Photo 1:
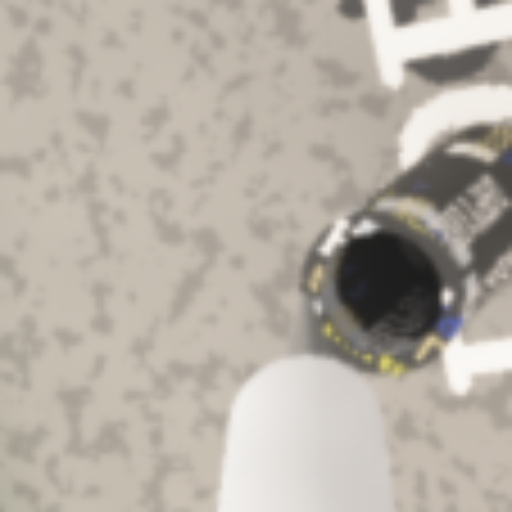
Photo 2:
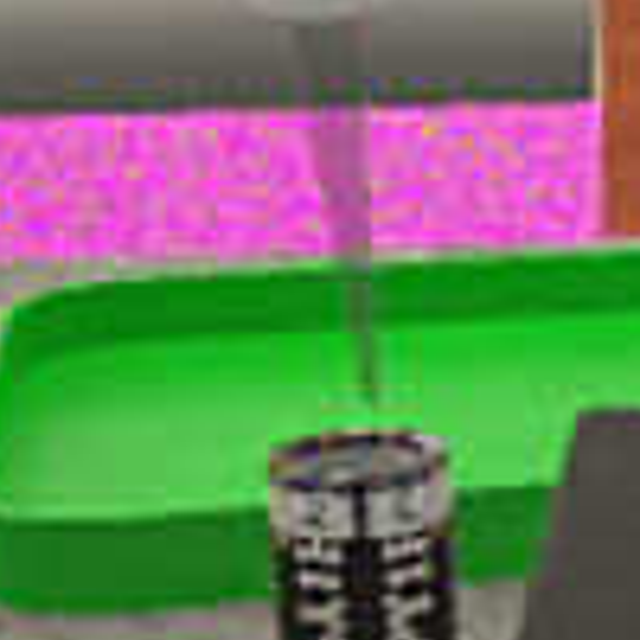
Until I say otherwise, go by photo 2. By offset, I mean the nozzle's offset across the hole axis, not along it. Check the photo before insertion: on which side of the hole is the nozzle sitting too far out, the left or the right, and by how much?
The right, 2.0 mm

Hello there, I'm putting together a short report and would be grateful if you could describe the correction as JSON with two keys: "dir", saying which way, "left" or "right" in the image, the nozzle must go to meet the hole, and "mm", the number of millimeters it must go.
{"dir": "left", "mm": 2.0}

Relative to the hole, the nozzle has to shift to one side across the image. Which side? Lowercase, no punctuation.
left

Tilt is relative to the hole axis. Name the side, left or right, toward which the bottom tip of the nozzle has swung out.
right

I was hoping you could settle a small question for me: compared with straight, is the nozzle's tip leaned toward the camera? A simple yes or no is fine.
No

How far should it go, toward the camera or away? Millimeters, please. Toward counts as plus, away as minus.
+7.8 mm

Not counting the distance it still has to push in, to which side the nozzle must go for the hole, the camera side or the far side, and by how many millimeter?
To the camera side, 7.8 mm.
